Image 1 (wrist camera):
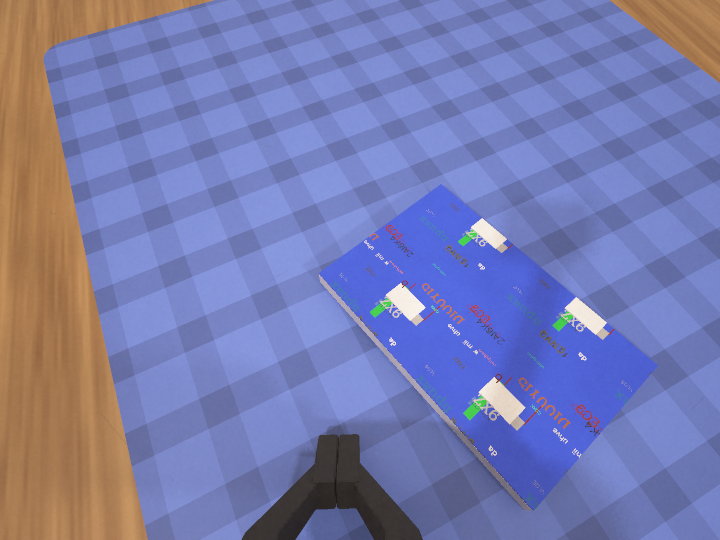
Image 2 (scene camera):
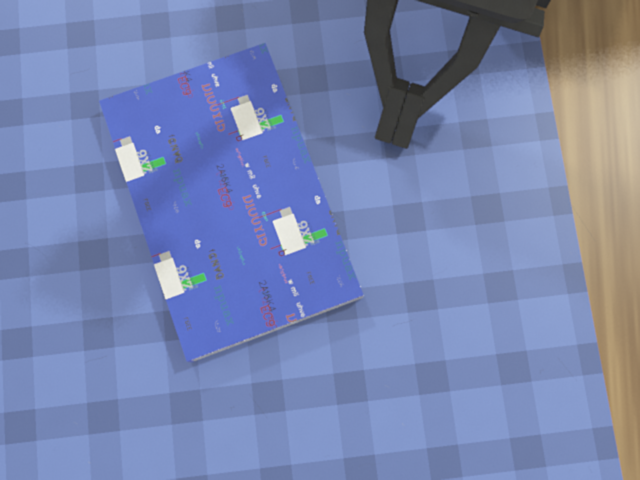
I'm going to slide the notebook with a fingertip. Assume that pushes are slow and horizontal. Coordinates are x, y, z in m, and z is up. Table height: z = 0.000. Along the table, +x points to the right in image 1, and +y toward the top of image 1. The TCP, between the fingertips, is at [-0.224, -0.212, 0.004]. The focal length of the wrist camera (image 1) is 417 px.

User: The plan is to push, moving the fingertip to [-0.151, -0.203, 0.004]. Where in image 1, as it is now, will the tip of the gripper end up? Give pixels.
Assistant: [499, 426]

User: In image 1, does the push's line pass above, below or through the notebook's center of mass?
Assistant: Below it

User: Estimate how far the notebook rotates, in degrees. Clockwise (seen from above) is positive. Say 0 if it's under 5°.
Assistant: -17

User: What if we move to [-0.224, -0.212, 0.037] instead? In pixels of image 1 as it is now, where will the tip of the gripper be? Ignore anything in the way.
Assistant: [334, 438]
